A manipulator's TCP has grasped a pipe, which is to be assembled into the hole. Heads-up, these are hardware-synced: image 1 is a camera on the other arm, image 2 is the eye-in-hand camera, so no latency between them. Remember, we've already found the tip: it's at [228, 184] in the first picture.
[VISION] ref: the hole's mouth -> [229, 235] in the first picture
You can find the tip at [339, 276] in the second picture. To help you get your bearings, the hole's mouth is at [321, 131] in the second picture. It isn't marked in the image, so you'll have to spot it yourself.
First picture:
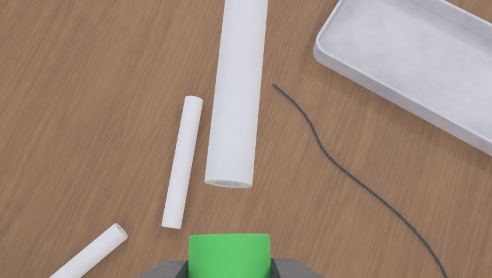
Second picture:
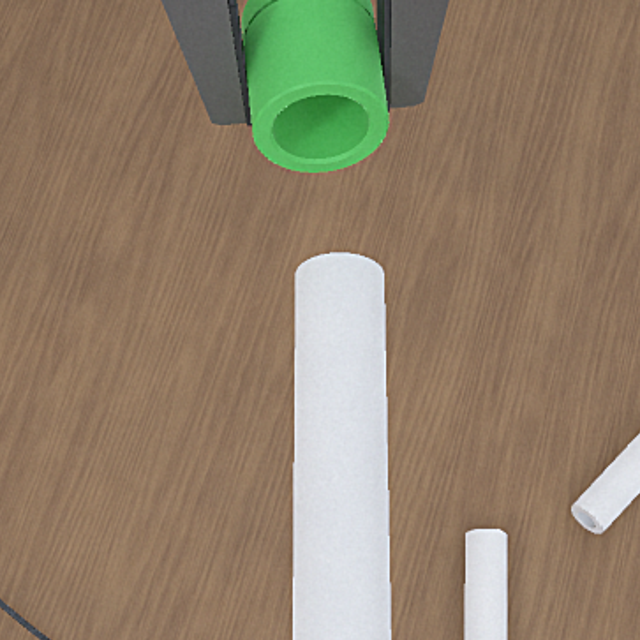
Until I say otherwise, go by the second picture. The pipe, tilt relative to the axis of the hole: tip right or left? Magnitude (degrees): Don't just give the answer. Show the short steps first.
Tip at [339, 276]
50 mm back along its center line: [341, 532]
If it were straight, that would be at [371, 530]
The difference has a component of 30.6 px left
At about 5.71 px/mm, that's 30.6 / 5.71 = 5.4 mm
Its rear end leans asin(5.4 / 50) = 6° that way, so its tip points right
Answer: 6° right

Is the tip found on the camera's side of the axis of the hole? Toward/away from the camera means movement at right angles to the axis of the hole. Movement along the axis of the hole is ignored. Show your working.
The second picture: tip at [339, 276], hole at [321, 131]
The first picture: tip at [228, 184], hole at [229, 235]
Let g be the gap along the axis, d the offset away from the second picture's camera, and s the offset to the right in the second picture
s ≈ 0.0 mm
In the second picture it looks 25.6 mm out along the axis: 0.79 g + 0.61 d = 25.6
In the first picture it looks 17.5 mm out along the axis: 1.0 g - 0.03 d = 17.5
Solving: g = 18.1 mm, d = 18.6 mm
Answer: No
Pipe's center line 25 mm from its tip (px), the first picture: [235, 116]
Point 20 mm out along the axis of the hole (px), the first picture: [228, 169]
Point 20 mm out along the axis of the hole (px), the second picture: [334, 231]
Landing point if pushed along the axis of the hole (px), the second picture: [329, 193]
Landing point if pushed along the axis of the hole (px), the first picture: [228, 236]

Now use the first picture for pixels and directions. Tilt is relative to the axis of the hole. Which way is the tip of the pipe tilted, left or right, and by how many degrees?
Left, 6 degrees

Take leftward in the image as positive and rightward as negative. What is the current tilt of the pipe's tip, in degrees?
6°
